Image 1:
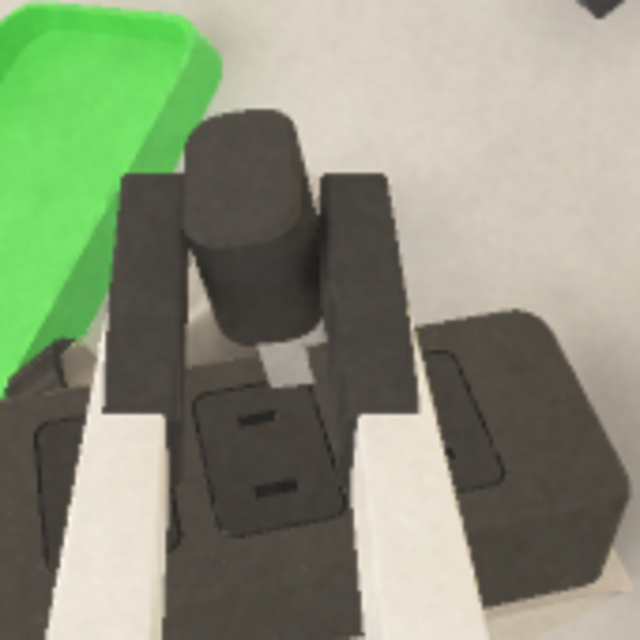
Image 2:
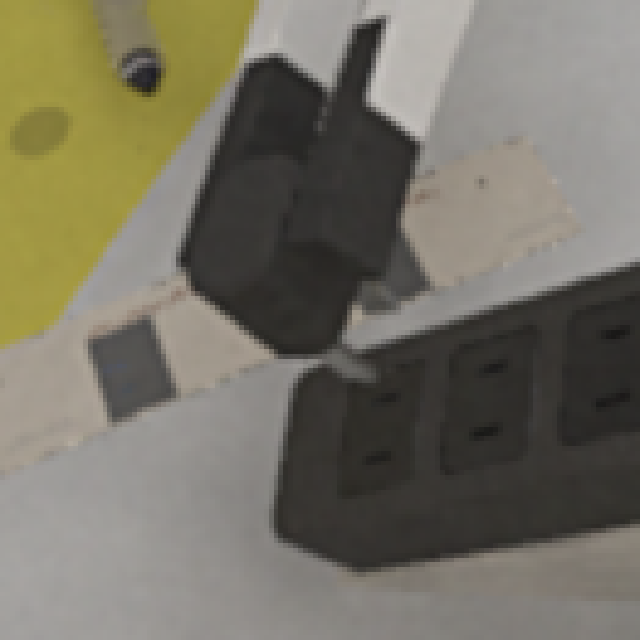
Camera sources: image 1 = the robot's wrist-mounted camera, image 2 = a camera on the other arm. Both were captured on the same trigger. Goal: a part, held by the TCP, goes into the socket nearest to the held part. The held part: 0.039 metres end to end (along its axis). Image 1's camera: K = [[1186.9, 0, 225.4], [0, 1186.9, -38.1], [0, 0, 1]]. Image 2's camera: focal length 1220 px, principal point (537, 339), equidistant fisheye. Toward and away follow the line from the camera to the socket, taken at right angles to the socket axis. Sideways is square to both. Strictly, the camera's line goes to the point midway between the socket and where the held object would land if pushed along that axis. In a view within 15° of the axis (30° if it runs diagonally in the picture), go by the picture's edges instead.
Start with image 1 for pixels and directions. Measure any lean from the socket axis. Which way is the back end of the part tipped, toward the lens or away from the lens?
Toward the lens
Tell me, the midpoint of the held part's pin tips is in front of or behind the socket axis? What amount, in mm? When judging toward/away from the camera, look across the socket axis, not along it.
1.0 mm behind
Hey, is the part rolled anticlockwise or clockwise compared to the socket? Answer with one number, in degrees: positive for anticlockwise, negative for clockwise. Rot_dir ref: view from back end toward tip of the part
-12
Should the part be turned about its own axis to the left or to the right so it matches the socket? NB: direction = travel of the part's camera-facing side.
right
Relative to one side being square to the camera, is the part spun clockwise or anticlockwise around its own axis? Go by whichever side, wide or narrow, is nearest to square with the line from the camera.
clockwise
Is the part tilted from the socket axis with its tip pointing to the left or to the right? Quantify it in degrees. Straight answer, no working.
12 deg right
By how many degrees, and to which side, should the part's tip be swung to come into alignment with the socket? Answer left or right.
12 degrees, left
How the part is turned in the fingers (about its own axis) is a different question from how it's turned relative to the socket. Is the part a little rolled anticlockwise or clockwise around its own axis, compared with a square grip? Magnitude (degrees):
0 deg
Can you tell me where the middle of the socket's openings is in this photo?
(266, 452)
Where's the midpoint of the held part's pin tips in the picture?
(290, 345)
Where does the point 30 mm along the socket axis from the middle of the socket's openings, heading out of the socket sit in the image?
(271, 336)
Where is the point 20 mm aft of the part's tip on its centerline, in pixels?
(266, 261)
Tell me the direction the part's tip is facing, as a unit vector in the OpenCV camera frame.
[0.20, 0.78, 0.59]
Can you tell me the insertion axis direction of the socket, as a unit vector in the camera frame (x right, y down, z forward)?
[0.00, 0.82, 0.58]
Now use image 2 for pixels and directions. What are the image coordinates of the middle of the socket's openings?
(489, 399)
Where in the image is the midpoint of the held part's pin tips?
(375, 342)
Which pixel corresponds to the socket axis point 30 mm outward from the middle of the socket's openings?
(377, 329)
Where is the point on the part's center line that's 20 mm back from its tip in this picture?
(310, 284)
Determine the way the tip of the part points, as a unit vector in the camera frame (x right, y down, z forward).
[0.40, 0.45, 0.80]
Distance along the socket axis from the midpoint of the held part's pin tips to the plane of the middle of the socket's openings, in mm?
27.0 mm
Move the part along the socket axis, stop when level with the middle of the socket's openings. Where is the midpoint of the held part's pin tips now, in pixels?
(475, 403)
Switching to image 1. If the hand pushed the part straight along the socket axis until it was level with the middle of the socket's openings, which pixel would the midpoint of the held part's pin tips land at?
(284, 448)
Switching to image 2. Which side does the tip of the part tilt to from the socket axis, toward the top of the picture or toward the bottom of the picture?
down
